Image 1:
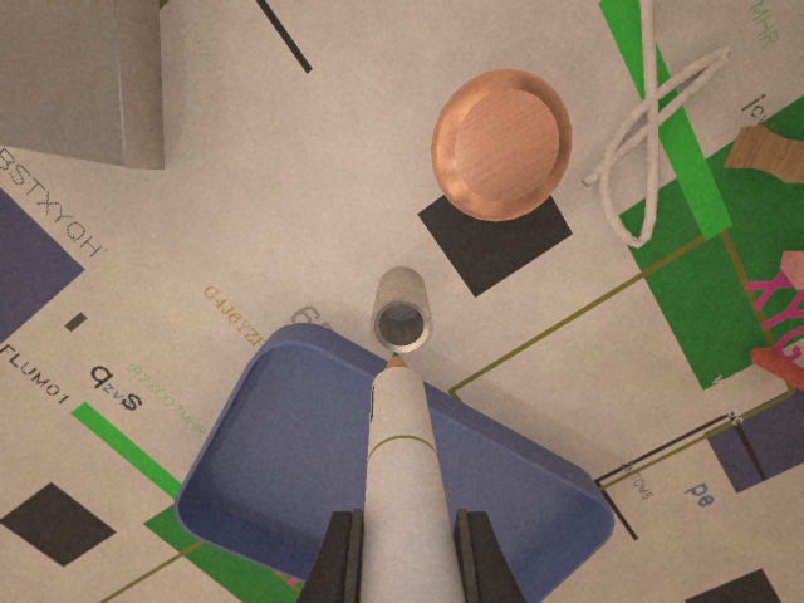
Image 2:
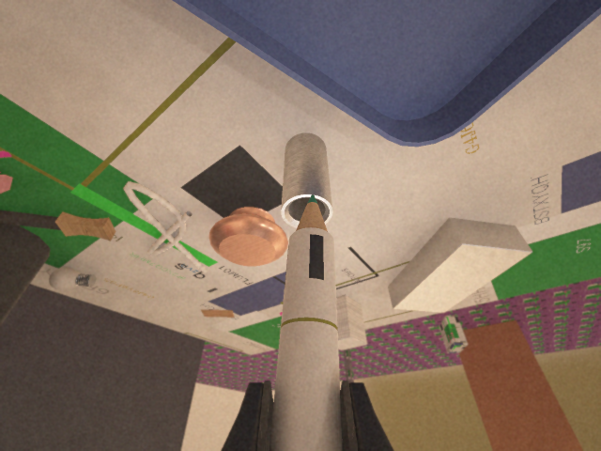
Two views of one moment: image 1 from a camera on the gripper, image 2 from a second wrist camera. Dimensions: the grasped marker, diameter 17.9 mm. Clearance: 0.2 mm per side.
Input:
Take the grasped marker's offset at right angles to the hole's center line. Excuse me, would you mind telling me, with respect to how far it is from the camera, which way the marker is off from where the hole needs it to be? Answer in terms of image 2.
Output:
Too near the camera

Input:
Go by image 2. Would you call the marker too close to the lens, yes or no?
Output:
Yes

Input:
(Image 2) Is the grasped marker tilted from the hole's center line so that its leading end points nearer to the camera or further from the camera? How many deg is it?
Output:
0°
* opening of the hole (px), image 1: (401, 327)
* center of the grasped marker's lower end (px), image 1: (395, 354)
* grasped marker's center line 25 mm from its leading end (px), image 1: (397, 387)
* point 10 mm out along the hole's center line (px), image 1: (401, 337)
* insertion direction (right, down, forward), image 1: [0.00, -0.32, 0.95]
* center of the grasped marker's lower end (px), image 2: (312, 196)
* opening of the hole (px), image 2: (306, 213)
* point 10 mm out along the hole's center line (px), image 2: (307, 229)
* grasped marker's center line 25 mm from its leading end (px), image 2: (311, 239)
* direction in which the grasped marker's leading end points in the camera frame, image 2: [0.05, -0.76, 0.64]
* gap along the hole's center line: 0 mm
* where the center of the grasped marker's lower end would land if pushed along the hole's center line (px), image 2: (312, 195)
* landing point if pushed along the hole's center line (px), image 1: (395, 354)

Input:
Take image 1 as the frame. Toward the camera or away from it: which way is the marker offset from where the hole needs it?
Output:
Away

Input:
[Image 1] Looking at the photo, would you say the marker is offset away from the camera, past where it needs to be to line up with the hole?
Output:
Yes
